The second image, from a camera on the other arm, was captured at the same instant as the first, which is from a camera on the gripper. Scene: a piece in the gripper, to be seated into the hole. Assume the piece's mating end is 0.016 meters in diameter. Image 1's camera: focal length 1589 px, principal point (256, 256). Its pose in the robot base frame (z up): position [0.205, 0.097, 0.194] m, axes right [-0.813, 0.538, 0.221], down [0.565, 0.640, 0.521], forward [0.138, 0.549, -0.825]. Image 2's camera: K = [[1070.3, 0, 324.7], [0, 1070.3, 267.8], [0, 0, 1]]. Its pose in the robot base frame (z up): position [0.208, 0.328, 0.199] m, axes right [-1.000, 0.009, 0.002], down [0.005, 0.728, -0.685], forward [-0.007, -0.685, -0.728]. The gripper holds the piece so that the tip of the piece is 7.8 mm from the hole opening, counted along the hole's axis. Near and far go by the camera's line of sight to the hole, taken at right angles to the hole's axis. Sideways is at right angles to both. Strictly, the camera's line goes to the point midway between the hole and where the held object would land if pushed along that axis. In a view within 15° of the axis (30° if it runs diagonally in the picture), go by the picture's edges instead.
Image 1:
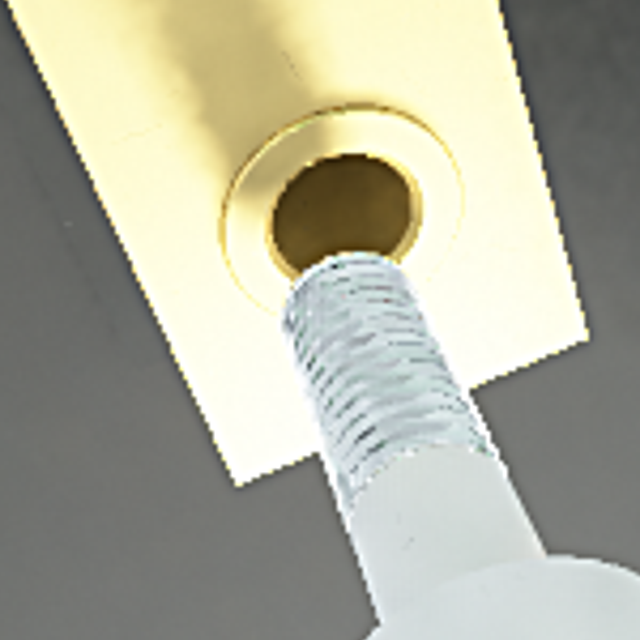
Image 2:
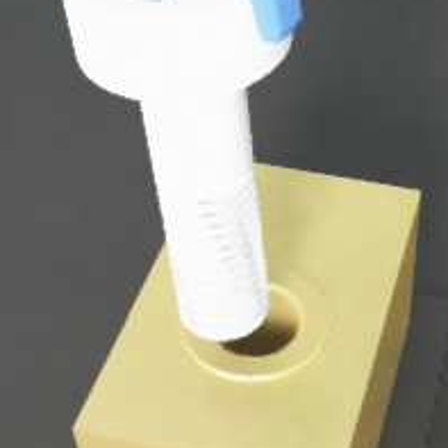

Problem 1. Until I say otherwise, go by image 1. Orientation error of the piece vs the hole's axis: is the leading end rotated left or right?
right
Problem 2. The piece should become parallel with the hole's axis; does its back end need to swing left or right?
right
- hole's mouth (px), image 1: (345, 222)
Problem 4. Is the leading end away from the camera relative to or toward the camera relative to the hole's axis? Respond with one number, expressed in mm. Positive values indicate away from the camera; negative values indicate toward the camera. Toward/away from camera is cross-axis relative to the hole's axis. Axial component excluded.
5
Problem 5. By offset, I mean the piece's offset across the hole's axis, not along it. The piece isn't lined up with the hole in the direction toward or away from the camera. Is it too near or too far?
Too far
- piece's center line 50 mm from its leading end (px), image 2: (190, 76)
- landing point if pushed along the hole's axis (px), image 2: (227, 336)
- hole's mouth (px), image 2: (255, 318)
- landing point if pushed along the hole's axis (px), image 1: (329, 272)
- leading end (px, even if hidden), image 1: (347, 310)
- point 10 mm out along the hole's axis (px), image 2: (252, 282)
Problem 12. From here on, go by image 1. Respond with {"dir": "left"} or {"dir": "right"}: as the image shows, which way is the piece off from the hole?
{"dir": "left"}
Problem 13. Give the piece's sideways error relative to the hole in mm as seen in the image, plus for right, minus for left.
-4 mm
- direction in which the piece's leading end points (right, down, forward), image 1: [-0.18, -0.52, 0.83]
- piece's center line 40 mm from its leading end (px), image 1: (450, 558)
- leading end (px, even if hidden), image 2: (224, 308)
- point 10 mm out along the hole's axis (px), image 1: (370, 269)
